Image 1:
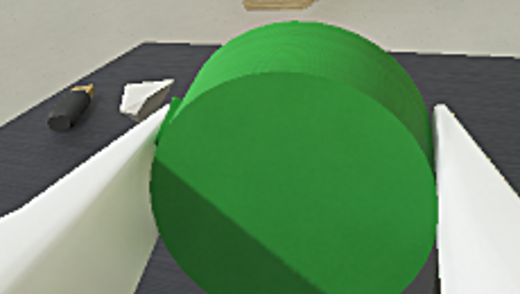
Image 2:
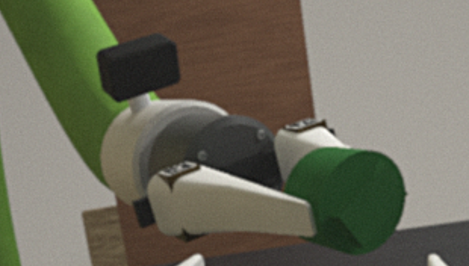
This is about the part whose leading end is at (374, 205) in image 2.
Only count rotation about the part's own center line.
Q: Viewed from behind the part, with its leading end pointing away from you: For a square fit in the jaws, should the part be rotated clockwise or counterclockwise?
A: Counterclockwise
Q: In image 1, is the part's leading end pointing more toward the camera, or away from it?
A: Away
